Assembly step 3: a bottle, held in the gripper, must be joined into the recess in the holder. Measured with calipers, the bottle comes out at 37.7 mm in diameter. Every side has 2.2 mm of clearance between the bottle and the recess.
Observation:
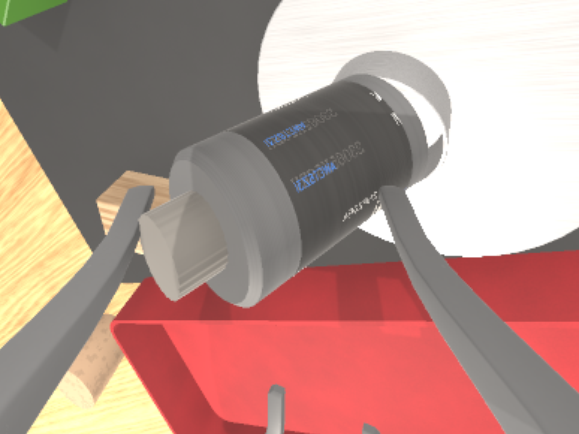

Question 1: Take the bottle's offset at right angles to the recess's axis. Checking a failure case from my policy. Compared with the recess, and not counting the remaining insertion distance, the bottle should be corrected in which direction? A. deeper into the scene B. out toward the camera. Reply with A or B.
A
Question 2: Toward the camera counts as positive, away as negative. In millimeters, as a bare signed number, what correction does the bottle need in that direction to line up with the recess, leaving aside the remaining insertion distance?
-8.8
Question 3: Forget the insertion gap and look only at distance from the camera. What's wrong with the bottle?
Too close to the camera.
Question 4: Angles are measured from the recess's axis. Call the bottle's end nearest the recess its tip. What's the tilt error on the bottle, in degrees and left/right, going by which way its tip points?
27° right
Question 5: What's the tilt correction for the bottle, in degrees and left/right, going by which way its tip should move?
27° left
